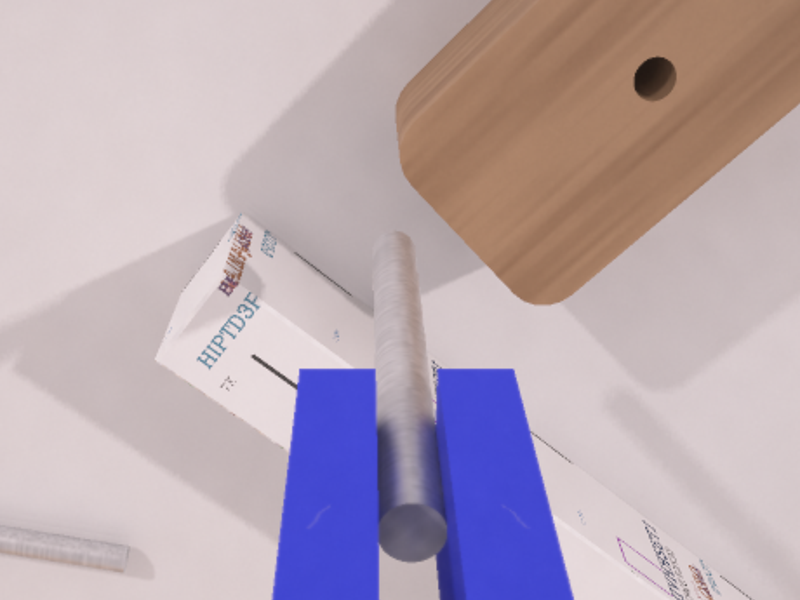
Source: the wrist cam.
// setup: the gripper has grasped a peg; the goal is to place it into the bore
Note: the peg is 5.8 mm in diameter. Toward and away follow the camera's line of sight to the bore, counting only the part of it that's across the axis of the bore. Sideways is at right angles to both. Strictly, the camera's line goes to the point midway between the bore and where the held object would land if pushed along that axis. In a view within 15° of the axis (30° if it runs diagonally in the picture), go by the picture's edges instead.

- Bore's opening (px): (655, 79)
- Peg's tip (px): (394, 251)
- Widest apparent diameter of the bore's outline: 47 px
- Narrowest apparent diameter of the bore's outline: 40 px
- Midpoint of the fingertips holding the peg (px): (405, 446)
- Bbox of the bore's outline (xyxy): [633, 56, 676, 101]
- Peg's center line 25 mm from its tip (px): (398, 320)
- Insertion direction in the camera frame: [0.00, -0.51, 0.86]
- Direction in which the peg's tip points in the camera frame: [0.00, -0.51, 0.86]
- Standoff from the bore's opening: 16.8 mm
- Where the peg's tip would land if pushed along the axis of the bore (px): (391, 214)
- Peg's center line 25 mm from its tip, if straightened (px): (398, 320)
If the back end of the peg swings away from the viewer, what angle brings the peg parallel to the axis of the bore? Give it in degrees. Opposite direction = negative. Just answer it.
0
